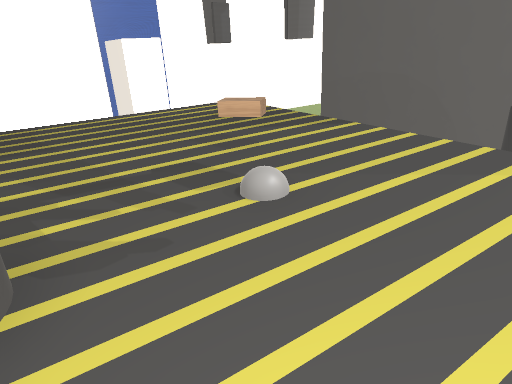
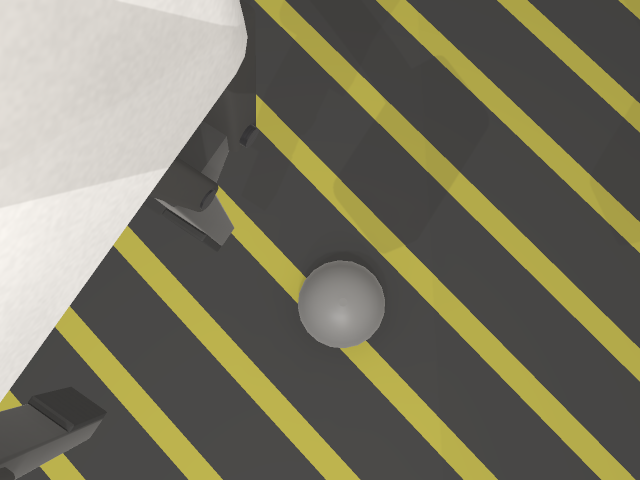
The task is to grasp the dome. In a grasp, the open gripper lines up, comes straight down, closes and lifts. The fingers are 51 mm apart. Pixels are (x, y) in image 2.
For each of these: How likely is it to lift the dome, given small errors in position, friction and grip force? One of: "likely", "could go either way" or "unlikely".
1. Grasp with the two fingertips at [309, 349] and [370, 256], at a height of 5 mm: likely
